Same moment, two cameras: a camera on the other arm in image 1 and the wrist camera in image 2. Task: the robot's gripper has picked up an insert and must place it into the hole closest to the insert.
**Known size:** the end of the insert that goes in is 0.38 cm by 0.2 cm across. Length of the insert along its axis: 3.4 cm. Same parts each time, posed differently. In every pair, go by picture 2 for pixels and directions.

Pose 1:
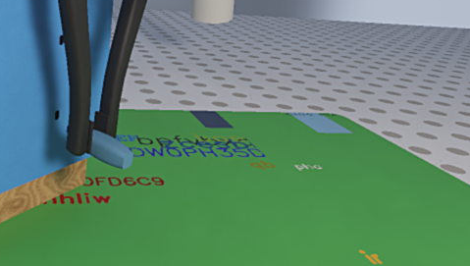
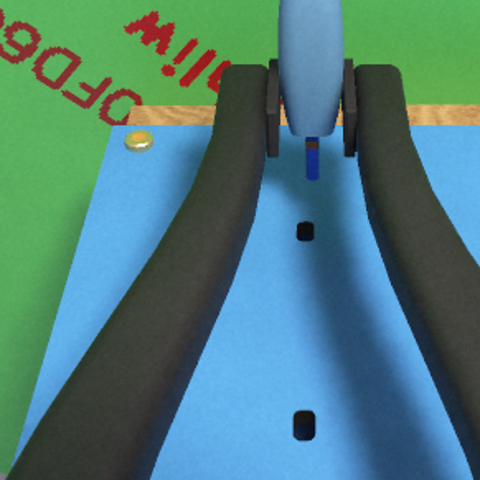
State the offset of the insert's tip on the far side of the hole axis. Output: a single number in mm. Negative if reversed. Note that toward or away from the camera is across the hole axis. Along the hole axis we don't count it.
3.5

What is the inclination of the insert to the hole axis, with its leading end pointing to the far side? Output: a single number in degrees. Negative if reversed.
-5.7
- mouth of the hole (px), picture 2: (305,231)
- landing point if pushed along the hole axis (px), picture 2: (312,216)

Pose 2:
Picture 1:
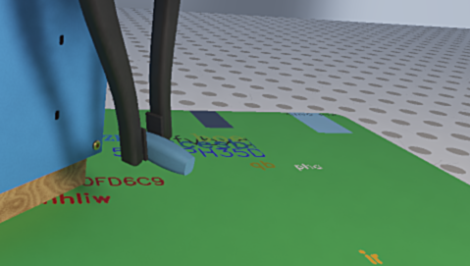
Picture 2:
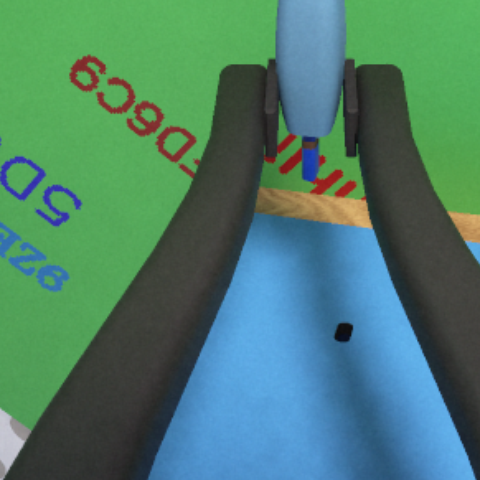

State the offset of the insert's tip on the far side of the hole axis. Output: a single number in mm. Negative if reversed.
-0.6

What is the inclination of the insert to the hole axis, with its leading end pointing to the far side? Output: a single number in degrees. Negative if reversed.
-5.3
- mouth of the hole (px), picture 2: (343,332)
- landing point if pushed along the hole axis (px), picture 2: (315,335)
